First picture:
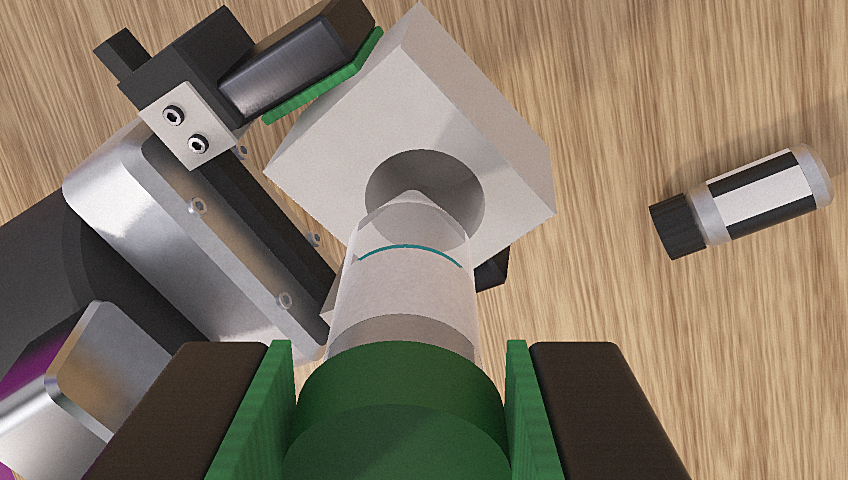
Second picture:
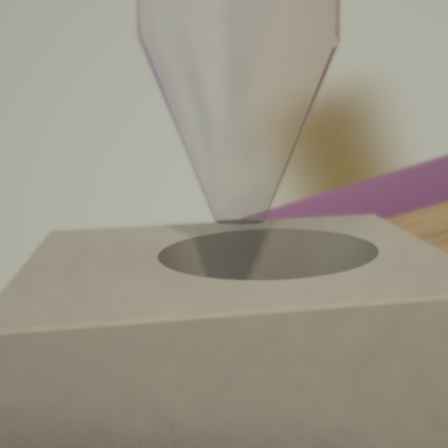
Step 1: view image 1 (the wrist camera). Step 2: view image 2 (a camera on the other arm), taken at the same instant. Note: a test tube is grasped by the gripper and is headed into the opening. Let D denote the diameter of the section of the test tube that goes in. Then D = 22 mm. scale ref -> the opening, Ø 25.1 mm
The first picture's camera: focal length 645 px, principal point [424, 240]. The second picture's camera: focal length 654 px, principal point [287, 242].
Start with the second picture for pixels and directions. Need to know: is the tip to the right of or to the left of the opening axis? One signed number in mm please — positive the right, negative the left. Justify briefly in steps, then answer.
Tip at [239, 221], opening at [268, 250]
Gap along the axis ≈ 3.5 mm
Pushed straight in, it lands at [240, 251]
Its miss has a component of 28.0 px to the left
Scale that way ≈ 8.73 px/mm
Offset = 28.0 / 8.73 = 3.2 mm
Final answer: -3.2
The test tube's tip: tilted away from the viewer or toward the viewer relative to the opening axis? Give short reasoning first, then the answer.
If it were straight, the test tube would be seen about 79° from end-on
It's seen about 84° from end-on
Its tail end leans 84 - 79 = 5° away from the viewer, so its tip points toward the viewer
Final answer: Toward
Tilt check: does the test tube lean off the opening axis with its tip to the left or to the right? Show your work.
Tip at [239, 221]
20 mm back along its center line: [239, 40]
If it were straight, that would be at [233, 37]
The difference has a component of 6.0 px to the right
At about 9.29 px/mm, that's 6.0 / 9.29 = 0.6 mm
Its tail end leans asin(0.6 / 20) = 2° that way, so its tip points to the left
Final answer: Left
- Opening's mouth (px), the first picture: [424, 204]
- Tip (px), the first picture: [412, 201]
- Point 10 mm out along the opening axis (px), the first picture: [419, 230]
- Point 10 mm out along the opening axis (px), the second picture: [266, 163]
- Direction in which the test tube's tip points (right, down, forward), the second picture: [-0.01, 0.99, 0.13]
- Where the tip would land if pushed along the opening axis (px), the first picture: [414, 193]
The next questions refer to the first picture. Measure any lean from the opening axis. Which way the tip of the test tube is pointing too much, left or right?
It points too much to the left.
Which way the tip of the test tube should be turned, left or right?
It should be turned to the right.
